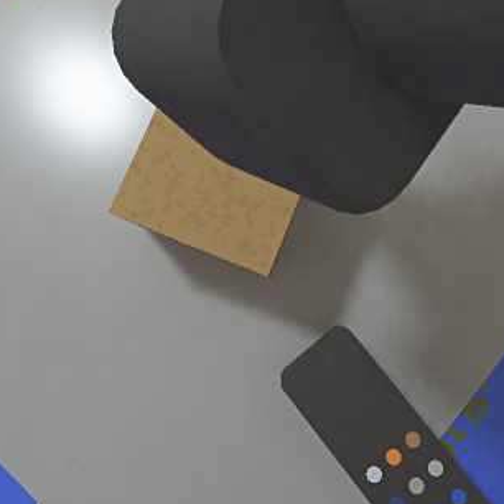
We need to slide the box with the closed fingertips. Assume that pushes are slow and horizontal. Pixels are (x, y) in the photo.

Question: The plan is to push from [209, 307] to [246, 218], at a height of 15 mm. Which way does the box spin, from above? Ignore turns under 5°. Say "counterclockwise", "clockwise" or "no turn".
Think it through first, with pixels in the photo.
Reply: In the photo, it goes mostly up.
The center of mass is at [223, 190]. Projected to the push's height, it's at [226, 196].
The push's line passes right of the center of mass.
Pushing up, right of the center of mass, turns it counterclockwise.
Answer: counterclockwise
